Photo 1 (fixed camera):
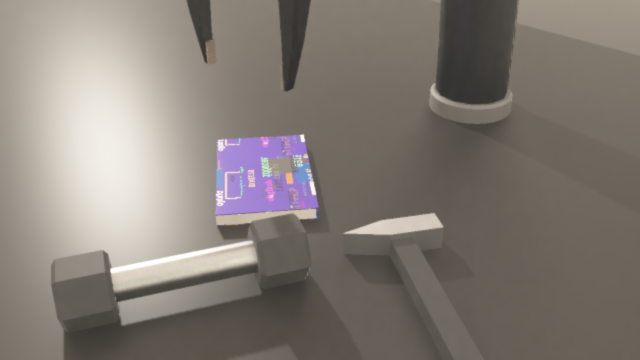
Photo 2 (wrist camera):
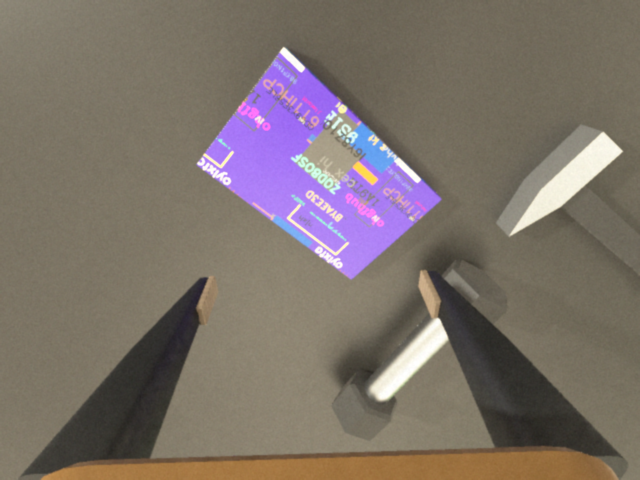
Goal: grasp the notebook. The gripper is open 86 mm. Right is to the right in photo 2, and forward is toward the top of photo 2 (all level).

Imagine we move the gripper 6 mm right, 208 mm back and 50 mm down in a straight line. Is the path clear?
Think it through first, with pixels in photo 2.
Path of the gripper's tip: (318, 280) to (325, 449)
Height above the table: 107 mm to 57 mm
Nothing is in the way.
Answer: Yes.
